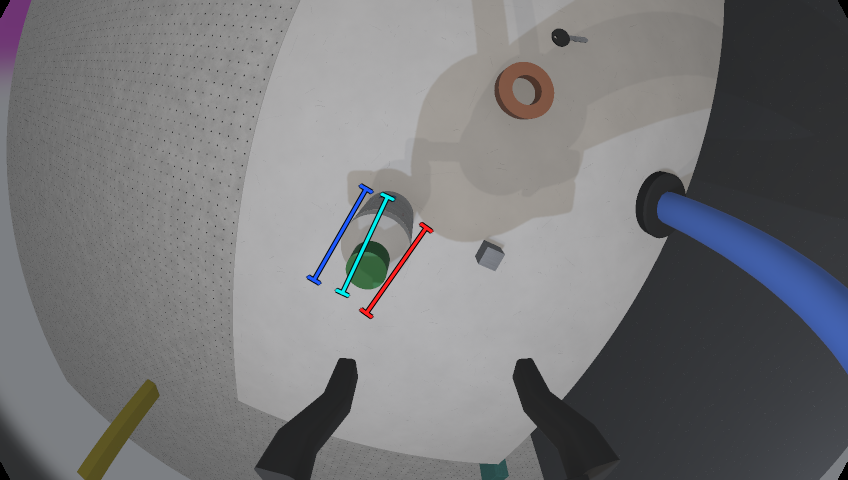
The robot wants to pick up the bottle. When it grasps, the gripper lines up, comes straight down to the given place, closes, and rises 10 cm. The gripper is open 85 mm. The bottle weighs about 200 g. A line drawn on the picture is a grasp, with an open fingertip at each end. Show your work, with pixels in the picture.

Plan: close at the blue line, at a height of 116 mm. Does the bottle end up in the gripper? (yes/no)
Open fingertips: (313, 280) and (366, 188)
Way in: clear.
Between the pads: nothing. They close 7 mm to the side of it.
Answer: no
